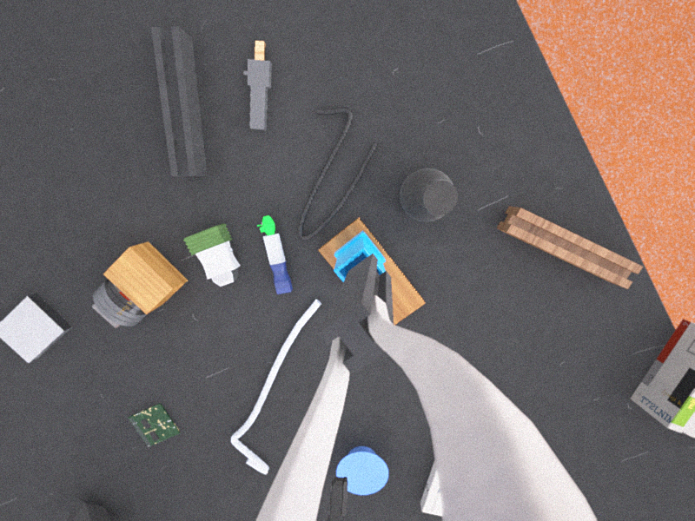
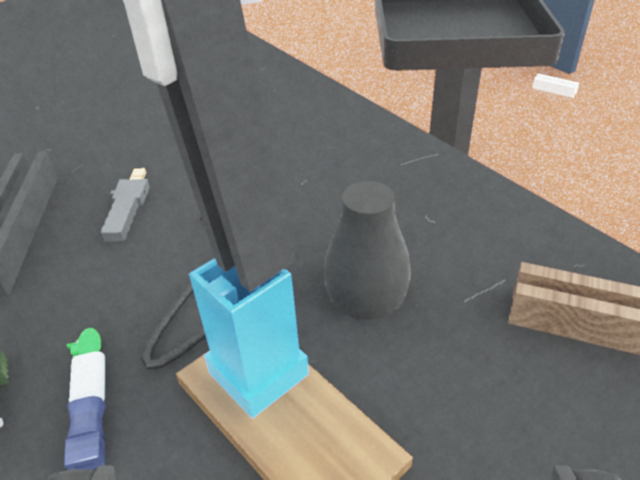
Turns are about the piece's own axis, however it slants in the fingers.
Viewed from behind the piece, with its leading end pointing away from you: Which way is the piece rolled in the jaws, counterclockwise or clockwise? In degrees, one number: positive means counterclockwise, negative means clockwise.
-11

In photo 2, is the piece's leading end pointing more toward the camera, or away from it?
away

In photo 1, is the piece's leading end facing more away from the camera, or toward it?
away
